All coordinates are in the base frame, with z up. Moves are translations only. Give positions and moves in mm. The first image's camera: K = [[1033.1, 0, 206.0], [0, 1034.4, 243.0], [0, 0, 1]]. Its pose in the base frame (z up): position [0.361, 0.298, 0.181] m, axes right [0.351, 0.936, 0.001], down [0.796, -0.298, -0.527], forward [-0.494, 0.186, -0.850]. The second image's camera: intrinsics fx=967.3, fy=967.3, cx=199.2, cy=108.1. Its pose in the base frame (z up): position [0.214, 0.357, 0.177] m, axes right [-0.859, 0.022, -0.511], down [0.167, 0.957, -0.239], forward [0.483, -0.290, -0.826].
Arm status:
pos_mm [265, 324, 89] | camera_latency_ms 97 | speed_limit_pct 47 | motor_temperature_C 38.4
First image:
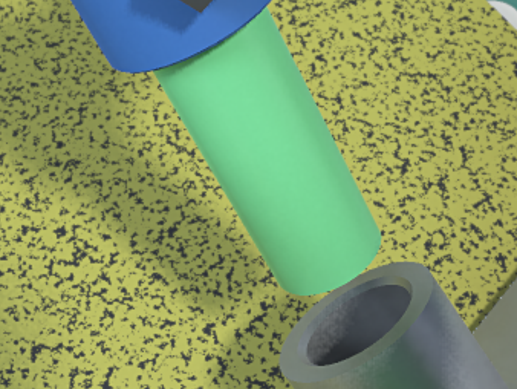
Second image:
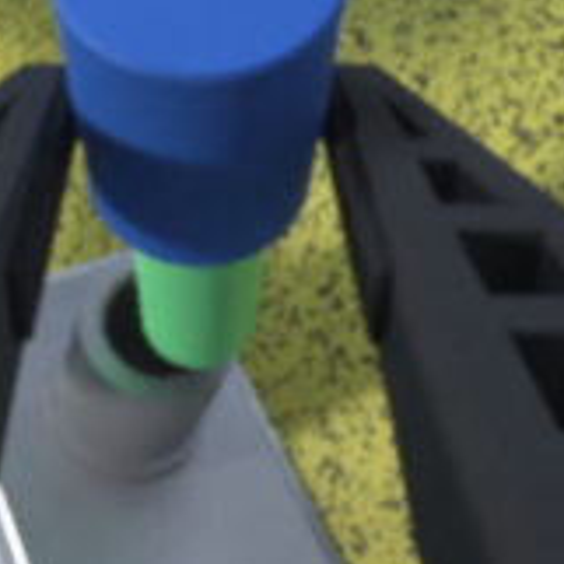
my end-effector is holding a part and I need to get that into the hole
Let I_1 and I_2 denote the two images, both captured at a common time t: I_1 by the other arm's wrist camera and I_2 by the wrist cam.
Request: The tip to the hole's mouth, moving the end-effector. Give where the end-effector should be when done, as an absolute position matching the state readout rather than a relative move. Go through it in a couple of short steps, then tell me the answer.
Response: Now at [265, 324, 89]
Move by [10, 0, -4]
x: 265 + 10 = 275
y: 324 + 0 = 324
z: 89 - 4 = 85
Final answer: [275, 324, 85]
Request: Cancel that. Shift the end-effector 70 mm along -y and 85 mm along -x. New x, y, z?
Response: [180, 254, 89]
